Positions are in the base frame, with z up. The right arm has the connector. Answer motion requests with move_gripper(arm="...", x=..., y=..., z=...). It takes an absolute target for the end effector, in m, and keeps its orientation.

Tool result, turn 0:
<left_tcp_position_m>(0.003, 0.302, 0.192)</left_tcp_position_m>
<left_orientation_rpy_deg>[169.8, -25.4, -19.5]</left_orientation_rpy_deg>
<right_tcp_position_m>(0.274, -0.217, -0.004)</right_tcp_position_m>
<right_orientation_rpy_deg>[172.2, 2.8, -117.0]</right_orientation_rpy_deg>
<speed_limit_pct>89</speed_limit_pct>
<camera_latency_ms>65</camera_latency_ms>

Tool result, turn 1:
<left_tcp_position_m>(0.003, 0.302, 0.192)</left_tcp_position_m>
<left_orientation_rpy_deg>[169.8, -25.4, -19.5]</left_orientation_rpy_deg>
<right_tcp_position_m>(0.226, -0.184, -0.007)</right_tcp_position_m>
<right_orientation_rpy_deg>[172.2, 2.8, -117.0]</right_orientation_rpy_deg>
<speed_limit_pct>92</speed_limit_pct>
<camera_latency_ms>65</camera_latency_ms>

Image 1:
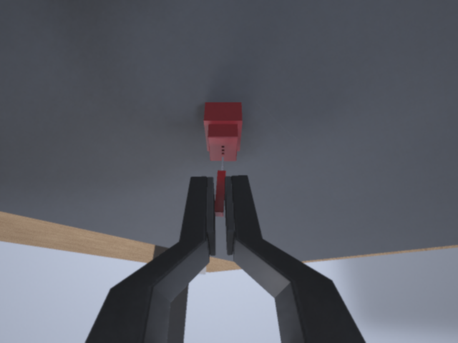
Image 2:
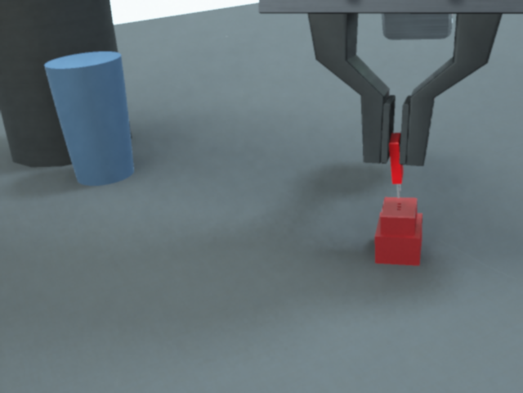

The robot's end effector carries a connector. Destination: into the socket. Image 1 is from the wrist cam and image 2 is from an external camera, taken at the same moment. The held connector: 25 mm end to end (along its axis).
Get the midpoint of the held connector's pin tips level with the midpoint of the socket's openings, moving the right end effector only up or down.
move_gripper(arm="right", x=0.226, y=-0.184, z=-0.012)
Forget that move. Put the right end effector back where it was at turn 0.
move_gripper(arm="right", x=0.274, y=-0.217, z=-0.004)
